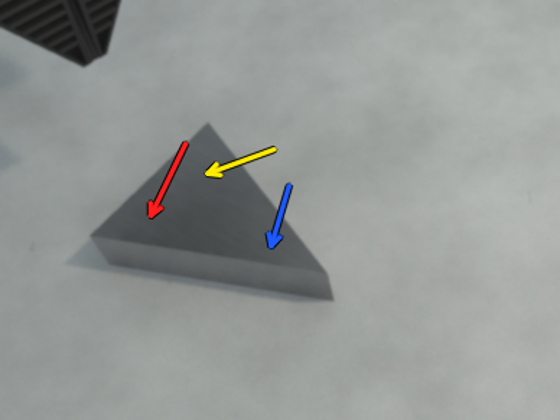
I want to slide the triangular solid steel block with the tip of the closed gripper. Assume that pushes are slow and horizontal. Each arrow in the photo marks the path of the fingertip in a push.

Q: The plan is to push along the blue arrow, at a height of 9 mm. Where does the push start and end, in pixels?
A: From [289, 185] to [271, 246]

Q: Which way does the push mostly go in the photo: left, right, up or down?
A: down

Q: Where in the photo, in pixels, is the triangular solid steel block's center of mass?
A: [213, 221]

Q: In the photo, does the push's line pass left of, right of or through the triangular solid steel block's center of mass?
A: Right of it

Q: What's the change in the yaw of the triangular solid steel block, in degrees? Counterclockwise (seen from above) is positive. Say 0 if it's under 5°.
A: -26
